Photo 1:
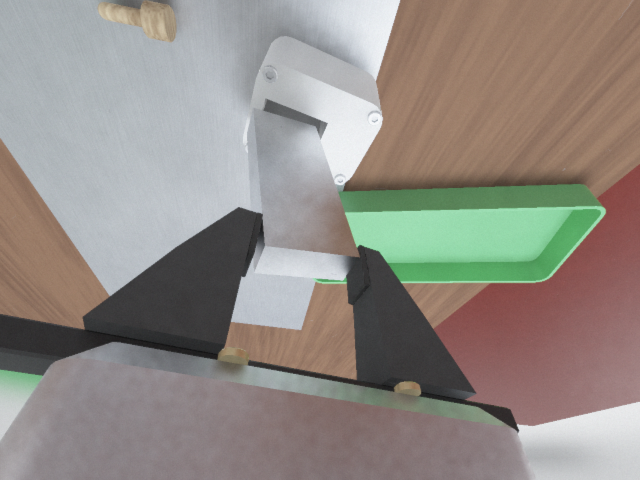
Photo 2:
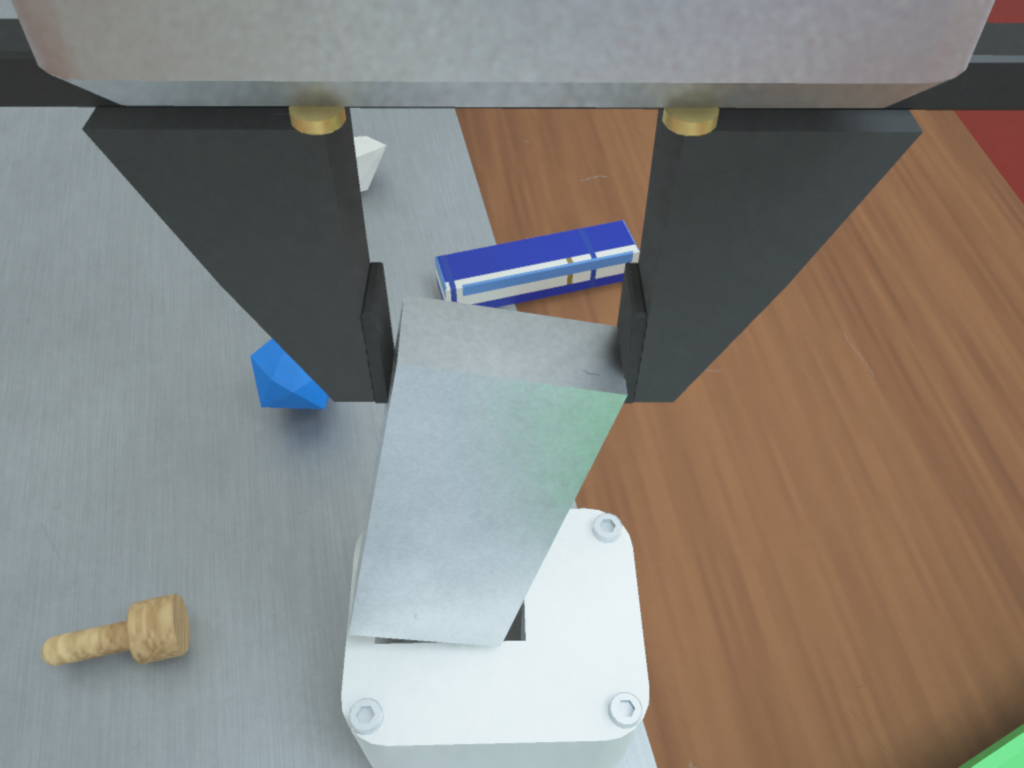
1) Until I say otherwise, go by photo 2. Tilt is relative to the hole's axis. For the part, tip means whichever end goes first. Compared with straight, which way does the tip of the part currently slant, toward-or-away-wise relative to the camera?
Toward the camera
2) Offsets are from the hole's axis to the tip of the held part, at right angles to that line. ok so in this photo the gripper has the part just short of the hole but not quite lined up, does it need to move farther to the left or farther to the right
farther to the right
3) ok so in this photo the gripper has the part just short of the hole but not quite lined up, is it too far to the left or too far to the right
too far to the left
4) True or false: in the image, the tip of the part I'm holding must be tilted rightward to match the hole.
True
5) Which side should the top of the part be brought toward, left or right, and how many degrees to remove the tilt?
Left, 13°
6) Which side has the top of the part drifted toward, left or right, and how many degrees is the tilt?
Right, 13°
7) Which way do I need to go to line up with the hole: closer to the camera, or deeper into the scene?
Deeper into the scene.
